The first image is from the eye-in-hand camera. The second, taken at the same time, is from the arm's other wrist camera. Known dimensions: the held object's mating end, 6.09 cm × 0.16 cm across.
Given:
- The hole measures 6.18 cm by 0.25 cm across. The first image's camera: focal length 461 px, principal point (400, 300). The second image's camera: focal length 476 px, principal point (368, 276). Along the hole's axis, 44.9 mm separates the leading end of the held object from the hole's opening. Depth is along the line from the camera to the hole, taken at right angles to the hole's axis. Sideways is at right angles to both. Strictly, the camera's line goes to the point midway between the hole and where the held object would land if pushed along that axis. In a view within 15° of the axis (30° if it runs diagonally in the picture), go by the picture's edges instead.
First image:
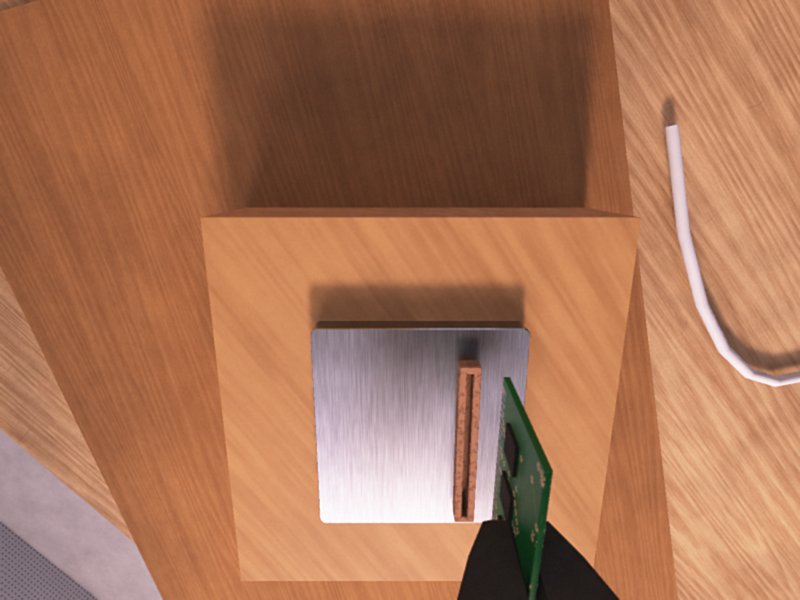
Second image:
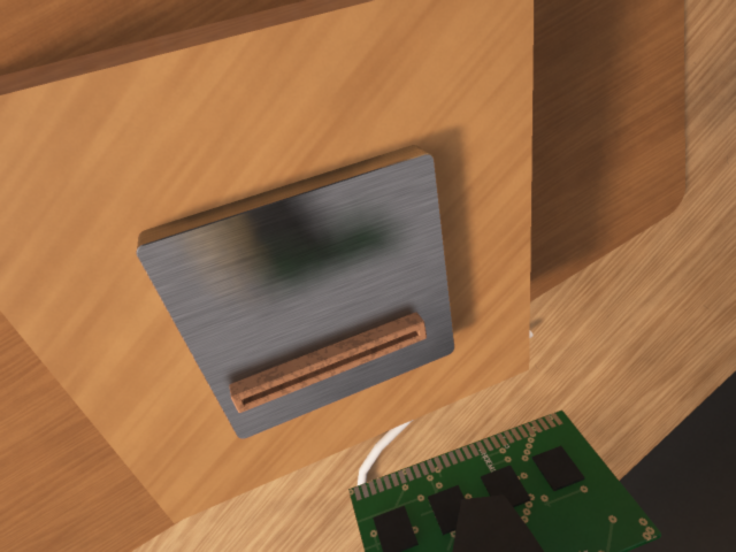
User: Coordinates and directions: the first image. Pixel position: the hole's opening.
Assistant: (467, 448)

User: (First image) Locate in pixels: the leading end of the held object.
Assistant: (498, 474)

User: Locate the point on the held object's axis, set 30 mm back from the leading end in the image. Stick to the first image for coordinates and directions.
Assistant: (526, 570)

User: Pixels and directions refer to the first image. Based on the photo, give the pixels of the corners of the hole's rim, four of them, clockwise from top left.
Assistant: (467, 374), (474, 374), (467, 516), (461, 516)

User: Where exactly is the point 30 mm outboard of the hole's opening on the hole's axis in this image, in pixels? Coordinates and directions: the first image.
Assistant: (480, 502)

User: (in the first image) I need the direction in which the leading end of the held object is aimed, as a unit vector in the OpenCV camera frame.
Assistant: [0.00, -0.34, 0.94]

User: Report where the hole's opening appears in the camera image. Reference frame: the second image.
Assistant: (334, 366)

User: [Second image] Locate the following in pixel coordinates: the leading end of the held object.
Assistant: (458, 449)

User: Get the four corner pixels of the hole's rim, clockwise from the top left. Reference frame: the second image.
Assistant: (242, 400), (417, 330), (418, 336), (245, 405)

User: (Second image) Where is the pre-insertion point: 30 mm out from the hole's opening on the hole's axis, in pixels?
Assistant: (364, 435)

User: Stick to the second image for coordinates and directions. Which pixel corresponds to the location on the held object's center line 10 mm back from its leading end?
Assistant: (475, 482)

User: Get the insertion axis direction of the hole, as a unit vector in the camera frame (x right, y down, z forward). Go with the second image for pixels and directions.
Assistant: [-0.34, -0.49, 0.80]

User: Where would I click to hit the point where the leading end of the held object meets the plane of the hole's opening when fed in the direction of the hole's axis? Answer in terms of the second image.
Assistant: (393, 346)

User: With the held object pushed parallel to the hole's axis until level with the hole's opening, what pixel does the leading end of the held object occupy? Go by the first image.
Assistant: (473, 398)

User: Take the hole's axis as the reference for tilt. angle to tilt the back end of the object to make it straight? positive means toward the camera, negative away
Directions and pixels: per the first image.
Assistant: +4°

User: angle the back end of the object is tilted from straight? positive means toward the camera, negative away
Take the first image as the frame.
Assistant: -4°

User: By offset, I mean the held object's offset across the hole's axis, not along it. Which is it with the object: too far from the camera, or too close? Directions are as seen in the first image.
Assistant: Too close to the camera, 20.1 mm.

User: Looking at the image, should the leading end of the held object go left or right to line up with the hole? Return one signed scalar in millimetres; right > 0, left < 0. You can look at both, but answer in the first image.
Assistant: -7.2

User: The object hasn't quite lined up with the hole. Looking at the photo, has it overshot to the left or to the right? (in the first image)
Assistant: It has overshot to the right.

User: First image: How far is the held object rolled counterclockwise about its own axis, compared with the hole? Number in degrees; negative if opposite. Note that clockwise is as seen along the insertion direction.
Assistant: 0
